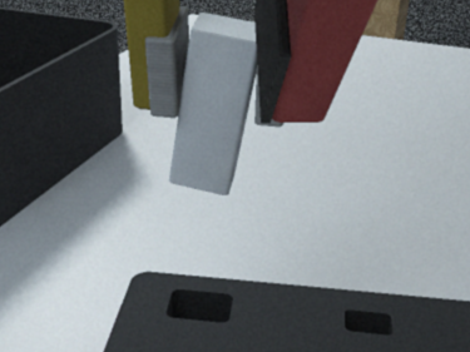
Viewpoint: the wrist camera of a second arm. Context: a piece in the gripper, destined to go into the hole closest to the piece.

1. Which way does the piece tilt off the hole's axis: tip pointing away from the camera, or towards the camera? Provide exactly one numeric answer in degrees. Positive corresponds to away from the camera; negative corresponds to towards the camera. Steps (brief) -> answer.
If it were straight, the piece would be seen about 62° from end-on
It's seen about 57° from end-on
Its rear end leans 62 - 57 = 5° towards the camera, so its tip points away from the camera
Answer: 5

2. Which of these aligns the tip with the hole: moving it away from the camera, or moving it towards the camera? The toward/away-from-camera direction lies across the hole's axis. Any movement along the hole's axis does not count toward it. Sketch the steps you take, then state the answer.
Tip at (201, 178), hole at (199, 305)
Gap along the axis ≈ 46.1 mm
Pushed straight in, it lands at (200, 310)
Its miss has a component of 5.1 px towards the camera
Scale that way ≈ 1.96 px/mm
Offset = 5.1 / 1.96 = 2.6 mm
Answer: Away

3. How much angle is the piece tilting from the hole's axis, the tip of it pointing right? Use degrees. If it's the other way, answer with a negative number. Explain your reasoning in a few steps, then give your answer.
Tip at (201, 178)
30 mm back along its center line: (219, 80)
If it were straight, that would be at (203, 75)
The difference has a component of 16.1 px right
At about 3.93 px/mm, that's 16.1 / 3.93 = 4.1 mm
Its rear end leans asin(4.1 / 30) = 8° that way, so its tip points left
Answer: -8
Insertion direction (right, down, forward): [0.02, 0.86, 0.51]
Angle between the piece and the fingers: 11°
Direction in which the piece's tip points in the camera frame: [-0.11, 0.79, 0.60]
